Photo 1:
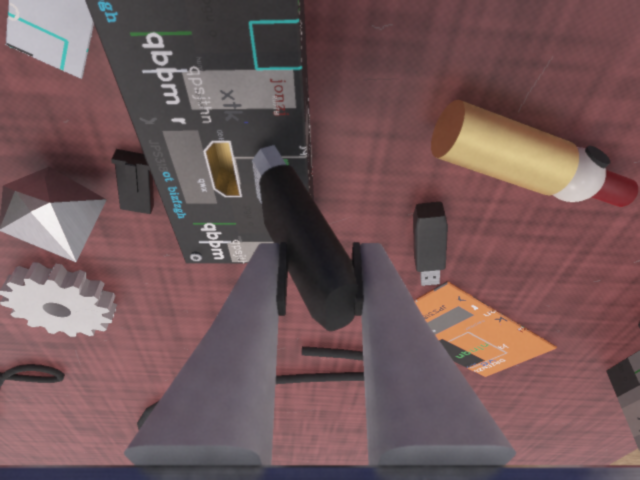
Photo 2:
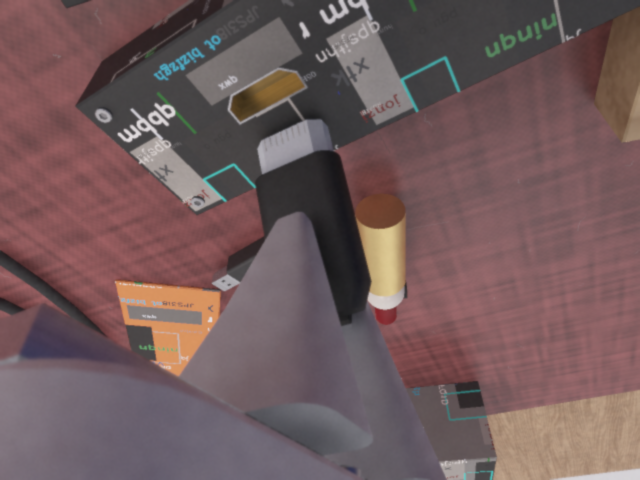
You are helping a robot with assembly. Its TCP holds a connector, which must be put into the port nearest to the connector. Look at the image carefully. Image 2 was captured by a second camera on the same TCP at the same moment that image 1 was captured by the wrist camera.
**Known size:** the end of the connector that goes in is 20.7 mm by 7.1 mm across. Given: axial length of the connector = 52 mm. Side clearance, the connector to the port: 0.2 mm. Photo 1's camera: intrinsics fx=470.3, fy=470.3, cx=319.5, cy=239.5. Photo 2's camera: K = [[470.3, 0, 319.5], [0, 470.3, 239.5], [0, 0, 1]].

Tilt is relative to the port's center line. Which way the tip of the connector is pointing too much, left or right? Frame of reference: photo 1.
It points too much to the left.
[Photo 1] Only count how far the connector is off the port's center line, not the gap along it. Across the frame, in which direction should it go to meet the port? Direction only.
left
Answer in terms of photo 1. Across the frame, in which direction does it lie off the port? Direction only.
right
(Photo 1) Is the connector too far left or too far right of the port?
right
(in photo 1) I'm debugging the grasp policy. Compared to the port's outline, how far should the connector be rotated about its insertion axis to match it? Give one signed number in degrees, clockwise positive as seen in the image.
-1.5°
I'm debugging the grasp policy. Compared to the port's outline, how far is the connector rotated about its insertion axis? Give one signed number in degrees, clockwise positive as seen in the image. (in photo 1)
1.5°
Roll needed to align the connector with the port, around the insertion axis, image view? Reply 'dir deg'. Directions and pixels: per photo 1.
ccw 1.5
